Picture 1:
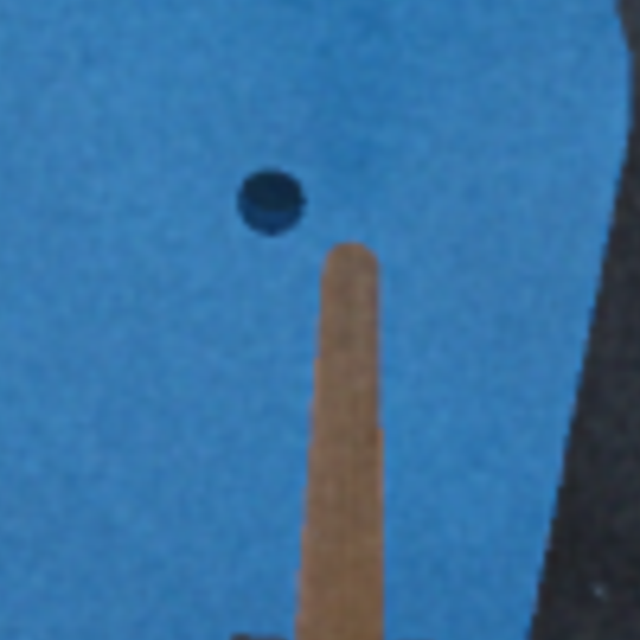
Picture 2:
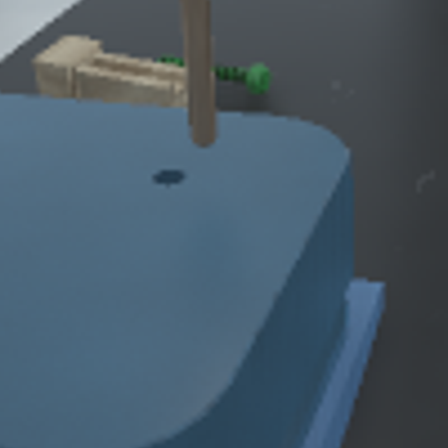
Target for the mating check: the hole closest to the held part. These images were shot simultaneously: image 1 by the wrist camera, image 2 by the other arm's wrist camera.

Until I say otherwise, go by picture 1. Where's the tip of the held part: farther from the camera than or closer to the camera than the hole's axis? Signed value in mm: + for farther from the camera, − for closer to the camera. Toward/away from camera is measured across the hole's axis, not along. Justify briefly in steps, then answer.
Picture 1: tip at (351, 259), hole at (271, 202)
Picture 2: tip at (204, 146), hole at (169, 177)
Let g be the gap along the axis, d the offset away from picture 1's camera, and s the offset to the right in picture 1
s ≈ 6.5 mm
In picture 1 it looks 3.0 mm out along the axis: 0.4 g + 0.91 d - 0.06 s = 3.0
In picture 2 it looks 4.4 mm out along the axis: 0.9 g - 0.41 d - 0.15 s = 4.4
Solving: g = 6.4 mm, d = 0.9 mm
=> 0.9
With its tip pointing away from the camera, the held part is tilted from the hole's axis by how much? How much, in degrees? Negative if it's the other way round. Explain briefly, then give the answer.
Tip at (351, 259)
30 mm back along its center line: (343, 506)
If it were straight, that would be at (343, 506)
The difference has a component of 0.0 px farther from the camera
At about 17.18 px/mm, that's 0.0 / 17.18 = 0.0 mm
Its back end leans asin(0.0 / 30) = 0° that way
=> 0
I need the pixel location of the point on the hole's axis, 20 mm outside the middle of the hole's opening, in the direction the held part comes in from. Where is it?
(250, 328)
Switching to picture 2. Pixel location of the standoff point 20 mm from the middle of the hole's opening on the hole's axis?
(159, 59)
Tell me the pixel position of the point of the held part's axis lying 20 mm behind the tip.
(196, 23)
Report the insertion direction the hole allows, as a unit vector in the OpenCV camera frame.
[0.06, 0.95, 0.32]
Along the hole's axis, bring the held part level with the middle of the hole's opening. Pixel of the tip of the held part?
(207, 182)
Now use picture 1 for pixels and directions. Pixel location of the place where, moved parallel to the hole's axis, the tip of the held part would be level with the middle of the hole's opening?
(352, 222)
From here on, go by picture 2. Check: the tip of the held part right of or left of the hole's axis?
Right
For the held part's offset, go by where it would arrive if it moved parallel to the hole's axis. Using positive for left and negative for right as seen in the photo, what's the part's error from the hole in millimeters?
-5.9 mm
